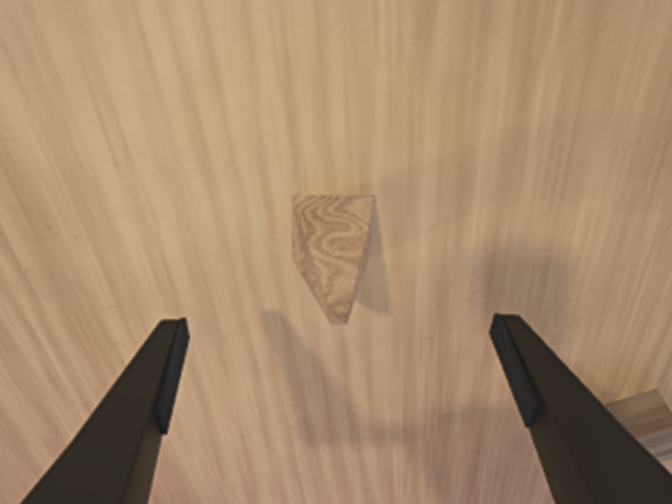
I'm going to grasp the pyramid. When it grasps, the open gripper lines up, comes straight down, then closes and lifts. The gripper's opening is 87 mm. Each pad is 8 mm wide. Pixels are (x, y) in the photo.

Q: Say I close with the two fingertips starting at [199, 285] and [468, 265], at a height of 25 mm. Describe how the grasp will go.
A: It's held firmly, and lifts cleanly.
